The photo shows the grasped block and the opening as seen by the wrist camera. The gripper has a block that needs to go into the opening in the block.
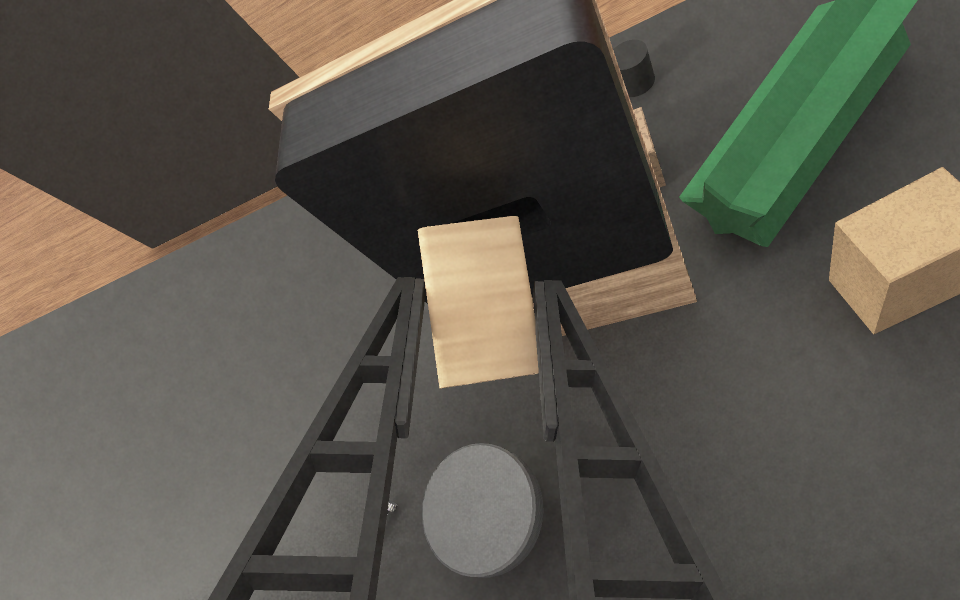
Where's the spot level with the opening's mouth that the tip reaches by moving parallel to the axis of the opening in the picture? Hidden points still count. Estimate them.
(466, 209)
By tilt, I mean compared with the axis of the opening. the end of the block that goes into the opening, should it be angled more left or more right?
right
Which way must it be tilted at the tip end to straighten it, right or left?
right
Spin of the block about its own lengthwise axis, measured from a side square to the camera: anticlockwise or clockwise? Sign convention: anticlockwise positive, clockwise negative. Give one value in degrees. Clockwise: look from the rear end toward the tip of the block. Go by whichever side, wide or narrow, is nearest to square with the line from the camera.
-5
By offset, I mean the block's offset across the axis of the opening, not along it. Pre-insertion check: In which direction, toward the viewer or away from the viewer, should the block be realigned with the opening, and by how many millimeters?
Away from the viewer, 7.9 mm
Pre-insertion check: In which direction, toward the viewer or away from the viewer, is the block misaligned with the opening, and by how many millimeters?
Toward the viewer, 7.9 mm
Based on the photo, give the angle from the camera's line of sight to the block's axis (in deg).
75°
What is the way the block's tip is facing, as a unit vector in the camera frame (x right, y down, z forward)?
[-0.15, -0.98, 0.15]
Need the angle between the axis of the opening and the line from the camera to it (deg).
55°
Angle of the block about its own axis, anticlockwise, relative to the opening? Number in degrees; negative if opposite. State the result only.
-27
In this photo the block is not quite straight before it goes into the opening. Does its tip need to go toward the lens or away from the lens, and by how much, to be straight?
Away from the lens, 20°
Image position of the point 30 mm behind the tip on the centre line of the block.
(486, 357)
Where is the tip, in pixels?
(467, 229)
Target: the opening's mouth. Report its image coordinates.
(499, 226)
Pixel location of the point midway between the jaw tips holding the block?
(479, 287)
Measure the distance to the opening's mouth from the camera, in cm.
14.7 cm
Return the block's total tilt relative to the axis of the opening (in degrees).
20°
